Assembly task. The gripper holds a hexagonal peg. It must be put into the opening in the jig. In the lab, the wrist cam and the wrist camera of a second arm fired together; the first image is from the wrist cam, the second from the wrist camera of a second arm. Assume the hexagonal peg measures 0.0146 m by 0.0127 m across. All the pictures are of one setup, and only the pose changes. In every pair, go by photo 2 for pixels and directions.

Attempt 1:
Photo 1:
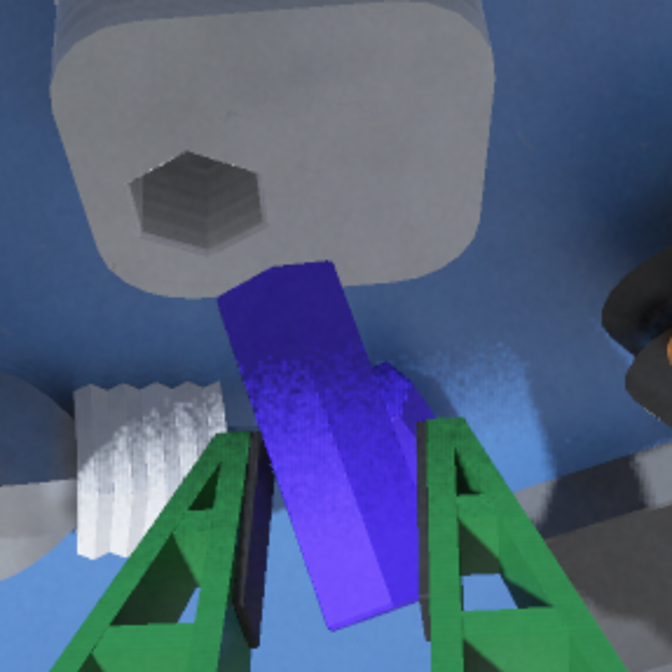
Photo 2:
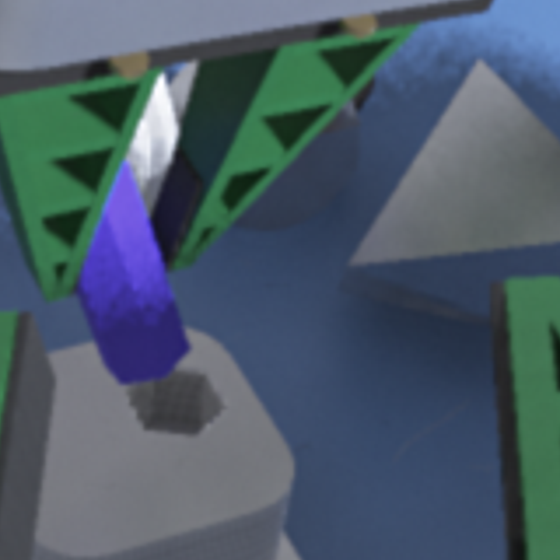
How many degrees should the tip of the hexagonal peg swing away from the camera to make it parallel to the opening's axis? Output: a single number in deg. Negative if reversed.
10.5
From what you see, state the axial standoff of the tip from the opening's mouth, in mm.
17.6 mm

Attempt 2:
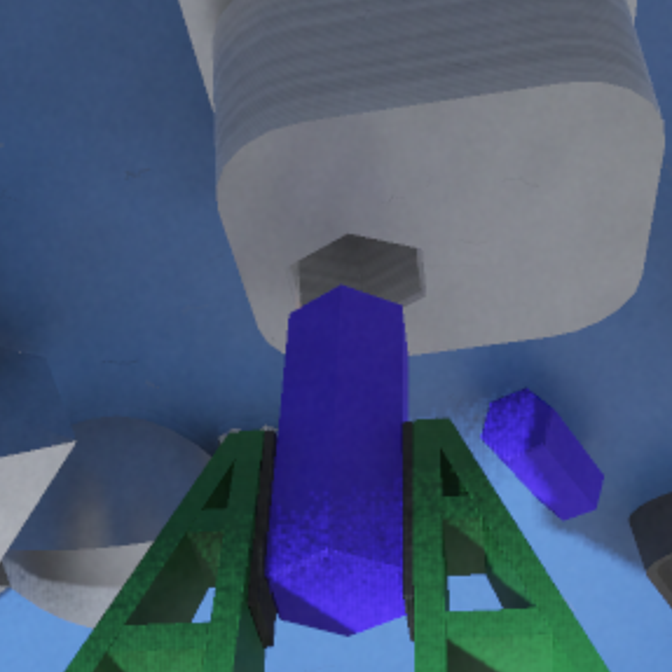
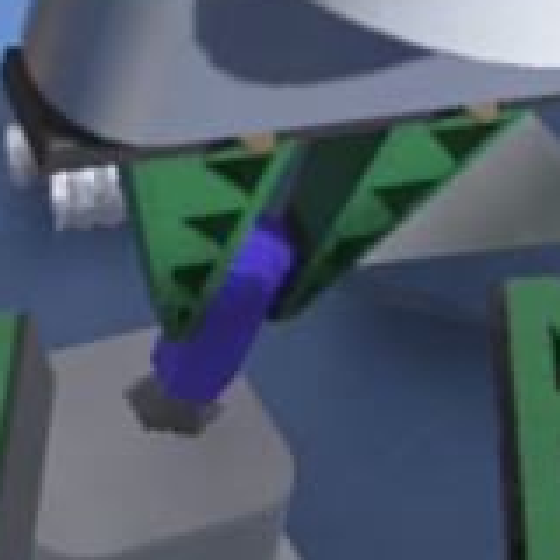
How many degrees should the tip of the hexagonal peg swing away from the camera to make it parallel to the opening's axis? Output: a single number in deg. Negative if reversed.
-8.8
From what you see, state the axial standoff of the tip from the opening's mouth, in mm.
7.7 mm

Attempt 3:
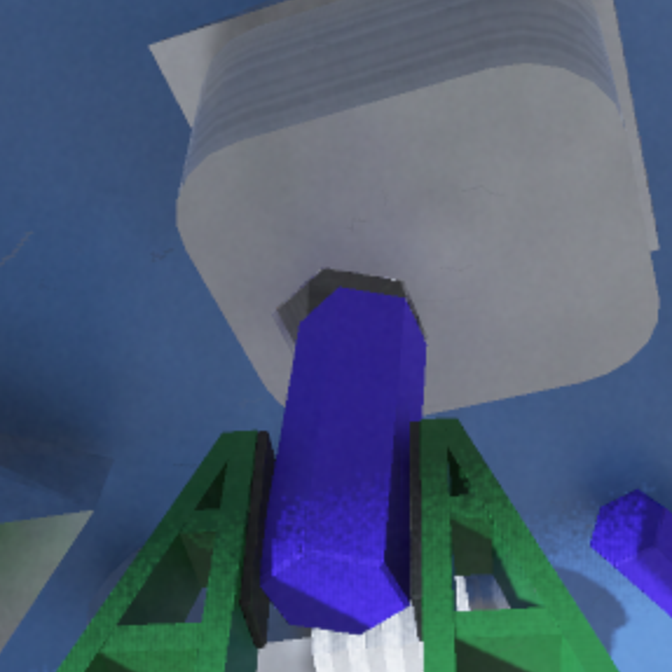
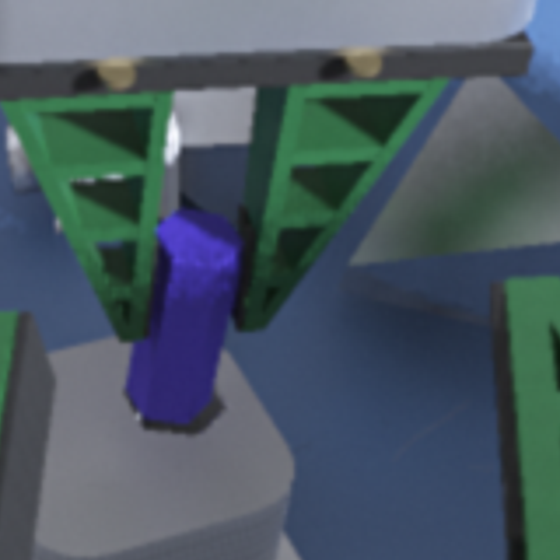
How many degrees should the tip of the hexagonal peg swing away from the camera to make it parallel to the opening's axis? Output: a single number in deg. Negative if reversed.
0.4
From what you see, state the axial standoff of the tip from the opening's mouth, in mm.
1.6 mm

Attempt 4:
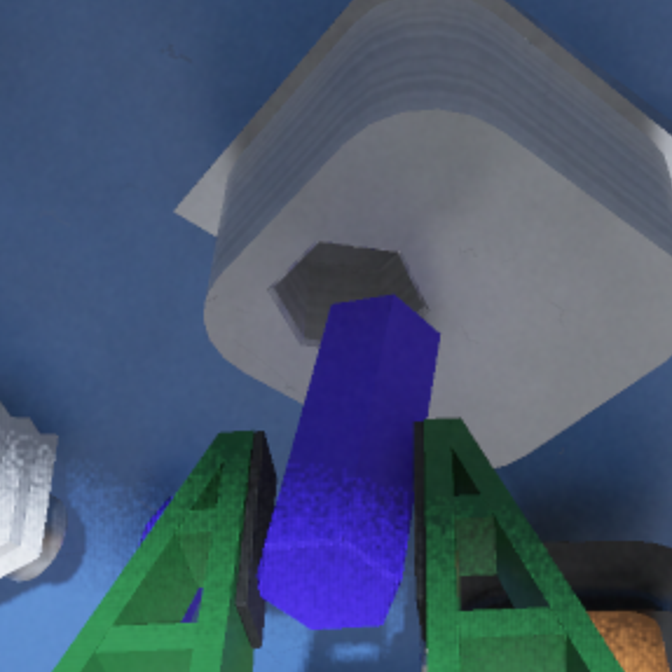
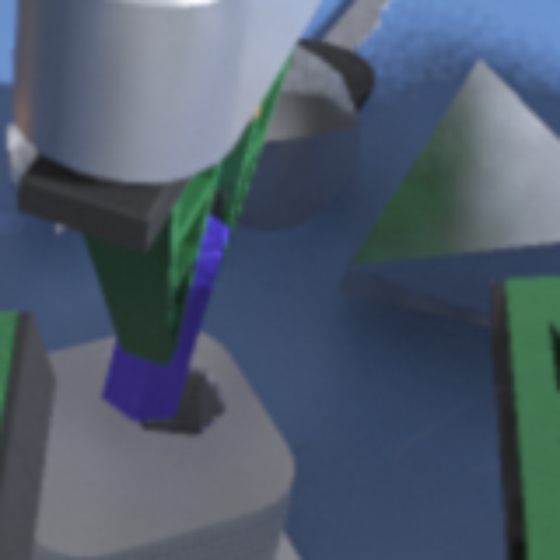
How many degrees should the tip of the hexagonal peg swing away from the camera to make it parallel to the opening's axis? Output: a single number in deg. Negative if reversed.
4.3
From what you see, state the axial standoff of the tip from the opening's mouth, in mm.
1.1 mm
